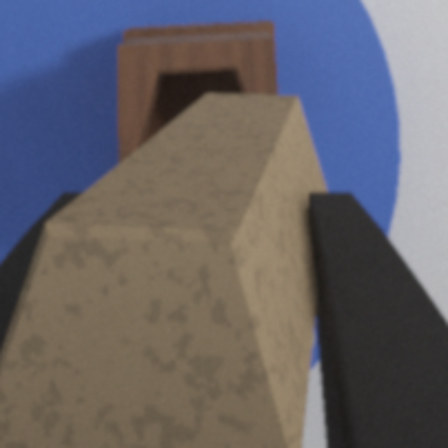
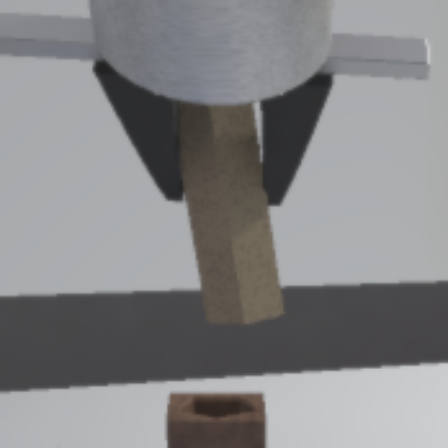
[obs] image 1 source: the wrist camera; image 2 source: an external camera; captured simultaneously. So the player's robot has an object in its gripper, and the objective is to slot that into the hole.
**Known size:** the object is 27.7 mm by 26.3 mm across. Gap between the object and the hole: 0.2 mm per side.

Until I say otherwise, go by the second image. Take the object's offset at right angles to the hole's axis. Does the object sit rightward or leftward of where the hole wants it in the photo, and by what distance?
Rightward, 11.5 mm
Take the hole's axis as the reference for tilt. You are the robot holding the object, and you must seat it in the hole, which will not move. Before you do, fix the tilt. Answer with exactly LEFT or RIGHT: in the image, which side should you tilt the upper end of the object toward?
RIGHT
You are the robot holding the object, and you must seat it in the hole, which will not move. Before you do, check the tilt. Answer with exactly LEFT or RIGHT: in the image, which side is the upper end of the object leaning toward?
LEFT
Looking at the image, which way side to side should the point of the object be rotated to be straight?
Left
